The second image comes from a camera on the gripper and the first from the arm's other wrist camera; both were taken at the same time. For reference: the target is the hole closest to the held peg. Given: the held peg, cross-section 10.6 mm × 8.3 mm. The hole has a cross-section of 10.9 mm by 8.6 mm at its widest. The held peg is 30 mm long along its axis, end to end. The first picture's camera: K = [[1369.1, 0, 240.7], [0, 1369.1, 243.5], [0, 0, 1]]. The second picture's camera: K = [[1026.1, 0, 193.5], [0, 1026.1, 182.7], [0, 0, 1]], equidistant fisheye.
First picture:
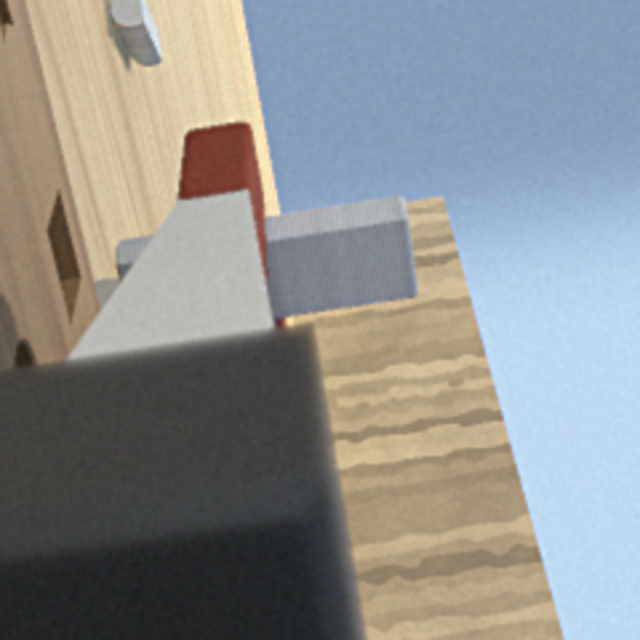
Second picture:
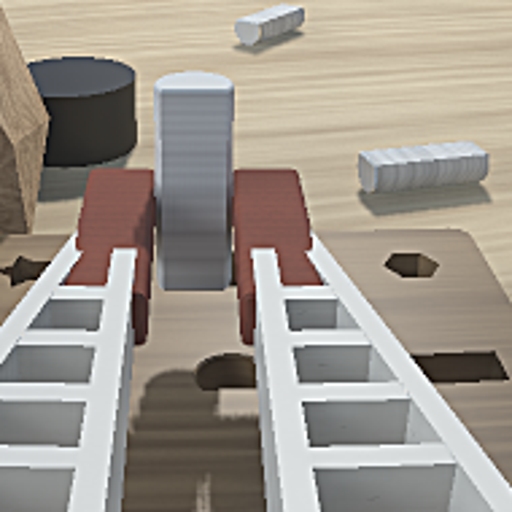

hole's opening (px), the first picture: [30, 394]
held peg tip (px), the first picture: [126, 290]
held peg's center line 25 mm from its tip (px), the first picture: [364, 253]
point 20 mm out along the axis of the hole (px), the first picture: [226, 364]
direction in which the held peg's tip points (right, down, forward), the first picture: [-0.99, 0.16, 0.07]
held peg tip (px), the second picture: [194, 281]
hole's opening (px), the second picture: [233, 375]
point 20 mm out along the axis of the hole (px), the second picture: [237, 249]
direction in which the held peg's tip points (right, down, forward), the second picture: [0.00, 0.92, 0.40]
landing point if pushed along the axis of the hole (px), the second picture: [193, 341]
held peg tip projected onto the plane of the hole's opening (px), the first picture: [30, 305]

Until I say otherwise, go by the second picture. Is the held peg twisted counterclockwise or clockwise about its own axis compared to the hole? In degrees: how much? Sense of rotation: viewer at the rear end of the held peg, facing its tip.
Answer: clockwise, 2°

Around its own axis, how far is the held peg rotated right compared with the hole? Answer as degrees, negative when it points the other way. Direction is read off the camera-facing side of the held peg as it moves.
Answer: -2

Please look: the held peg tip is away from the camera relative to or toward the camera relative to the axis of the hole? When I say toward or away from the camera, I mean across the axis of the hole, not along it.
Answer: away

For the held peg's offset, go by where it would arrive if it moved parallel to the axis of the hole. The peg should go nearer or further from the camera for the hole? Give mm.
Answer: Nearer, 9 mm.

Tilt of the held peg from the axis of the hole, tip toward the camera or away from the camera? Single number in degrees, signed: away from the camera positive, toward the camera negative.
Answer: 0

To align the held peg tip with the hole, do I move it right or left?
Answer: right

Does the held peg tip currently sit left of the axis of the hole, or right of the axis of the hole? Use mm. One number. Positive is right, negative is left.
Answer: -6
